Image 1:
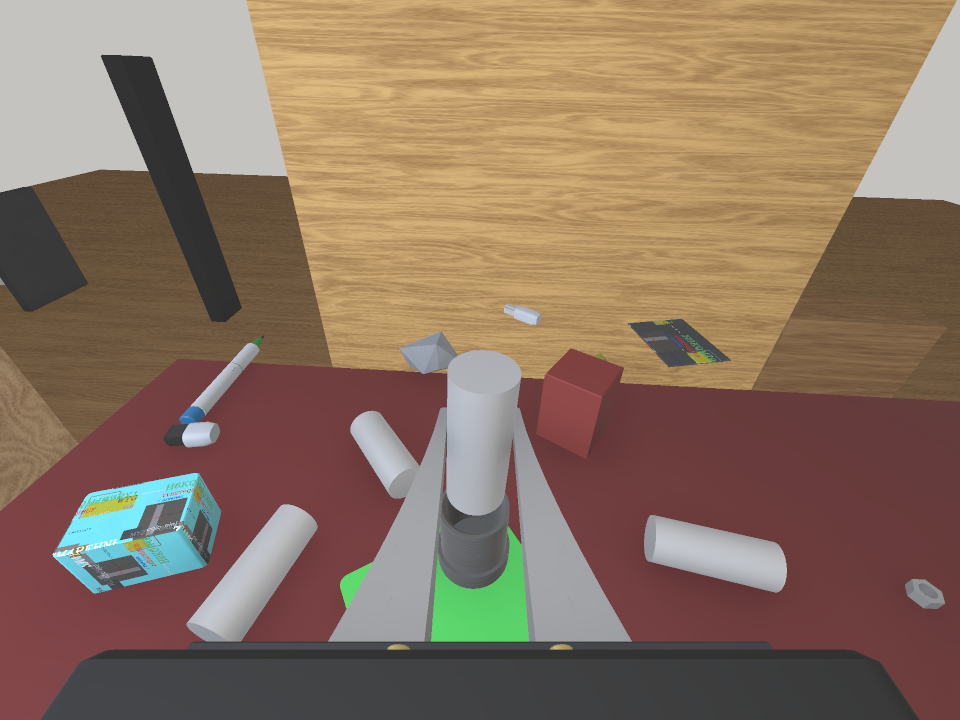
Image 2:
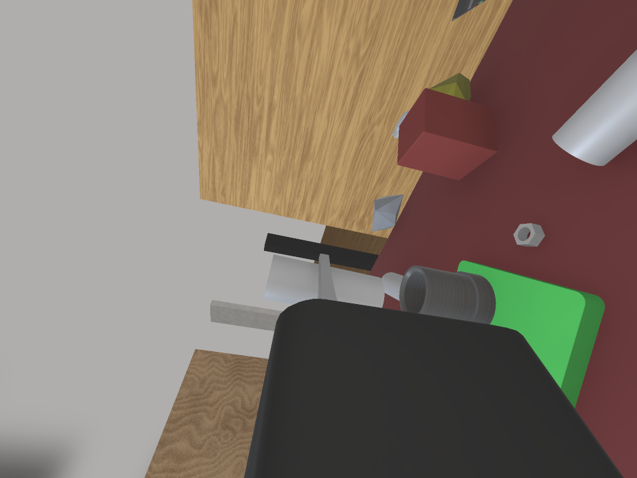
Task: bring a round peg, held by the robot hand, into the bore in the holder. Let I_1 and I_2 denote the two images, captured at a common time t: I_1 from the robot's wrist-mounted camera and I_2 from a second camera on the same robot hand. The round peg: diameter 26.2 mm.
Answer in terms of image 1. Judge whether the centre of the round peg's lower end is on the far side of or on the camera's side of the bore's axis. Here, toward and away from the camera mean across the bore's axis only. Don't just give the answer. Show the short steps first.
Image 1: tip at (475, 489), bore at (474, 505)
Image 2: tip at (375, 298), bore at (412, 292)
Let g be the gap along the axis, d the offset away from image 1's camera, and s the offset to the right in image 1
s ≈ 0.5 mm
In image 1 it looks 6.6 mm out along the axis: 0.57 g + 0.82 d = 6.6
In image 2 it looks 20.8 mm out along the axis: 0.88 g + 0.35 d - 0.32 s = 20.8
Solving: g = 28.5 mm, d = -11.8 mm
=> Camera's side
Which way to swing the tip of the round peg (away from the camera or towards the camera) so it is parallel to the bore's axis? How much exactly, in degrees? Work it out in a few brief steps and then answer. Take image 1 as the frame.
If it were straight, the round peg would be seen about 37° from end-on
It's seen about 37° from end-on
Its rear end leans 37 - 37 = 0°
=> 0°
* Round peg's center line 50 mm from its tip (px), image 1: (481, 406)
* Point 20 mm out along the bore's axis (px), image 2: (384, 286)
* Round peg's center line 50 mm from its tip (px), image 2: (296, 282)
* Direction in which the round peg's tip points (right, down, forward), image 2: [0.96, 0.22, 0.15]
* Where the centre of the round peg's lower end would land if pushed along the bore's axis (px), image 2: (417, 305)
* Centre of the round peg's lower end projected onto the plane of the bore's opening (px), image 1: (474, 526)
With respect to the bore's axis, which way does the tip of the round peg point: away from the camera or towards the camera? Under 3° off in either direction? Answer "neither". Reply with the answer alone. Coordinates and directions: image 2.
neither
